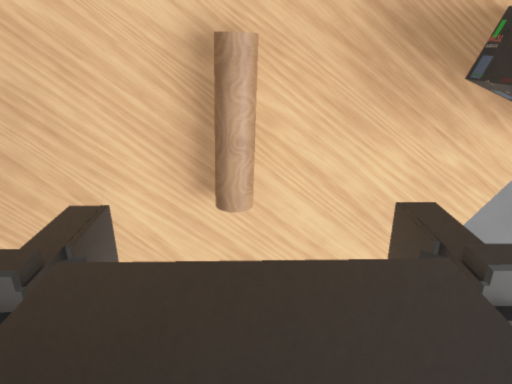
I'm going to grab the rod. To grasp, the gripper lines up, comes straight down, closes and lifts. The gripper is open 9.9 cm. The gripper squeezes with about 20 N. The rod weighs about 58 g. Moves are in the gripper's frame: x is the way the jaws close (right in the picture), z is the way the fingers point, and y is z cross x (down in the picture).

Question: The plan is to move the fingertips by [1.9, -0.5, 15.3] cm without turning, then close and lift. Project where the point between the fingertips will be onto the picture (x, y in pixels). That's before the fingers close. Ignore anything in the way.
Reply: [278, 129]

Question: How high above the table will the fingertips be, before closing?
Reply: 2.0 cm

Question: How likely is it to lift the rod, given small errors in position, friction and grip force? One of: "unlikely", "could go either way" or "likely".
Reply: could go either way

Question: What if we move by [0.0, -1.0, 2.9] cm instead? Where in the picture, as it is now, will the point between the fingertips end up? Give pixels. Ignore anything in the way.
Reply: [253, 177]

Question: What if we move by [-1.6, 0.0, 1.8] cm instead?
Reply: [213, 211]
